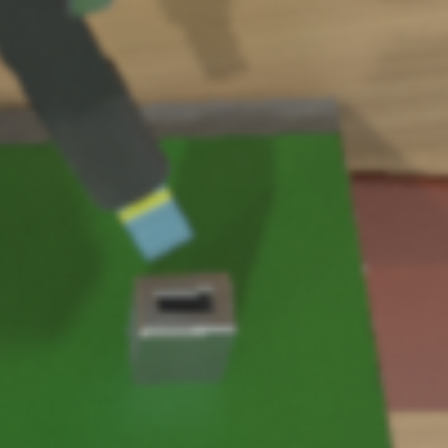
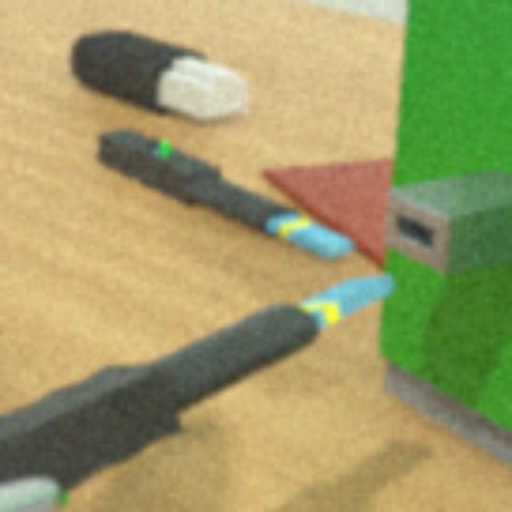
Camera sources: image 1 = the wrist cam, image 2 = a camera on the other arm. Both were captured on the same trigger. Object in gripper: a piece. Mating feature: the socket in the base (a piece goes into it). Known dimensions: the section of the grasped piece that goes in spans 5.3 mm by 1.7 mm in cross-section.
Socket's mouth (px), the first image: [185, 302]
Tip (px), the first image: [167, 241]
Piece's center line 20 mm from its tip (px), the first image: [119, 162]
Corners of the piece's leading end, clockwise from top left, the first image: [141, 246], [186, 223], [192, 236], [148, 259]
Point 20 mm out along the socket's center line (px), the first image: [200, 226]
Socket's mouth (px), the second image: [414, 231]
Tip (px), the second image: [373, 284]
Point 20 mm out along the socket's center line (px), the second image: [264, 263]
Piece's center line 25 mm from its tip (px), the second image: [226, 357]
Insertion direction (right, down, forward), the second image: [0.84, -0.15, 0.52]
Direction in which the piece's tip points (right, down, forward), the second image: [0.64, -0.24, 0.73]
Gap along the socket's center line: 7.0 mm
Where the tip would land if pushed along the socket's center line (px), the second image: [422, 272]
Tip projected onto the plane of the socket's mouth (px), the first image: [163, 267]
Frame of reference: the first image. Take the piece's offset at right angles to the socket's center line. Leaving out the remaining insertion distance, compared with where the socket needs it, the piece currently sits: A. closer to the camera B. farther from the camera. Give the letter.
B
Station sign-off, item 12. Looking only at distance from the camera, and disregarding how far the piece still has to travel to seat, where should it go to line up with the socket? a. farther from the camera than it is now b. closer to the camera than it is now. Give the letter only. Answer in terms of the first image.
b
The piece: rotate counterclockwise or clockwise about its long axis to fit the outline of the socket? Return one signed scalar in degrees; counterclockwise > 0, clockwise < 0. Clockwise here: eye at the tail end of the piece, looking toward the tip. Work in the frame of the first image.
-20
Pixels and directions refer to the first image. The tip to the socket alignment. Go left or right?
Right
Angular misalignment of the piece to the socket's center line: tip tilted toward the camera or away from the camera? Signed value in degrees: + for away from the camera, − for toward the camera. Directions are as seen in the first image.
4
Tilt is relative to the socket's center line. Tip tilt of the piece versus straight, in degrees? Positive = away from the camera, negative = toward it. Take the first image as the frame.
+4°
